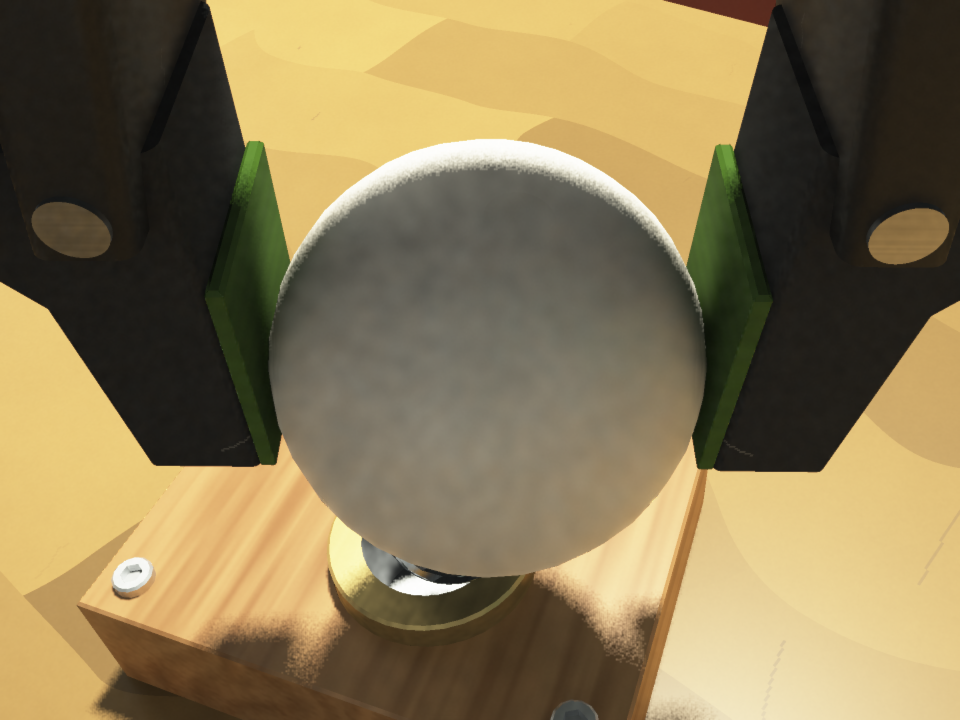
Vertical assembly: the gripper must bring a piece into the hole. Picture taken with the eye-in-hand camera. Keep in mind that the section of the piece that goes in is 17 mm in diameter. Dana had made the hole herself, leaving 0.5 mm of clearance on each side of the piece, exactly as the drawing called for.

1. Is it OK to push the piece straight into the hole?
Not yet. Swing the piece's upper end 9° left and 17° to the far side, pivoting on its bottom. Move the piece 2 mm left and 1 mm to the far side. Then guide it straight in.
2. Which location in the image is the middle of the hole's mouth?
(431, 533)
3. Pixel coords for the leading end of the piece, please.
(447, 522)
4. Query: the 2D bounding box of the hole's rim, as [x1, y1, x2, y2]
[361, 478, 501, 595]
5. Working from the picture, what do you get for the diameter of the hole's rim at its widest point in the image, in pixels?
142 px
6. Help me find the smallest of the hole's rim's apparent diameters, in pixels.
115 px
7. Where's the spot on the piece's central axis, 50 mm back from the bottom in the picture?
(504, 284)
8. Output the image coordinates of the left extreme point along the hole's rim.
(361, 547)
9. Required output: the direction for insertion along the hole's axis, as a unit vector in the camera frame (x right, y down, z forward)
[0.08, 0.72, 0.69]
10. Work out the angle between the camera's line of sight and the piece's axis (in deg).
22°
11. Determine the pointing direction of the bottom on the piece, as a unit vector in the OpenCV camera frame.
[-0.12, 0.52, 0.84]
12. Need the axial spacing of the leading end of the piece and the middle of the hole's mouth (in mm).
3 mm
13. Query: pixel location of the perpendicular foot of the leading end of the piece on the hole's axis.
(428, 521)
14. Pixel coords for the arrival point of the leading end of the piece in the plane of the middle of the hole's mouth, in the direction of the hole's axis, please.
(450, 534)
